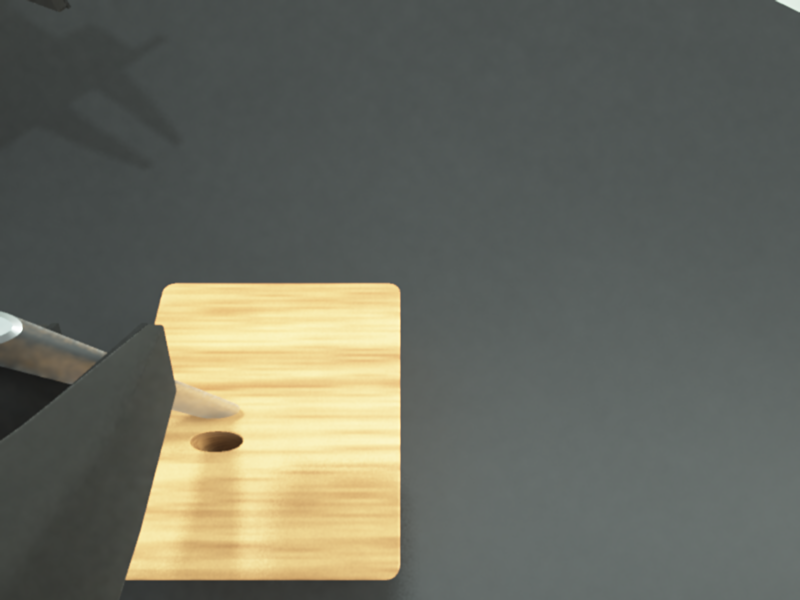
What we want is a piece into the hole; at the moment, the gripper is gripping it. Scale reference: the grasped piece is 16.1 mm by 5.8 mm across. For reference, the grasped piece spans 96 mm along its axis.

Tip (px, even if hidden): (215, 409)
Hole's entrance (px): (216, 441)
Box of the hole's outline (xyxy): [189, 430, 242, 451]
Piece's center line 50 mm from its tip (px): (134, 383)
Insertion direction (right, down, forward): [0.00, 0.47, 0.88]
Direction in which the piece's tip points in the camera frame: [0.00, 0.32, 0.95]
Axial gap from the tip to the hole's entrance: 7.9 mm
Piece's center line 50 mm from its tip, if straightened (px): (142, 347)
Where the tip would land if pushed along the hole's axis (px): (223, 416)
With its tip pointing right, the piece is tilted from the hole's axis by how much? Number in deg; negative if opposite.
0
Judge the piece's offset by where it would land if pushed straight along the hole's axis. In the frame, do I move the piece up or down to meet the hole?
down
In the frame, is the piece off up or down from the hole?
up
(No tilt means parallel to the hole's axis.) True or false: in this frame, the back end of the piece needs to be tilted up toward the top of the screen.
True
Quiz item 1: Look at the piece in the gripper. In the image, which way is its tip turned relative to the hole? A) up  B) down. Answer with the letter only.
A
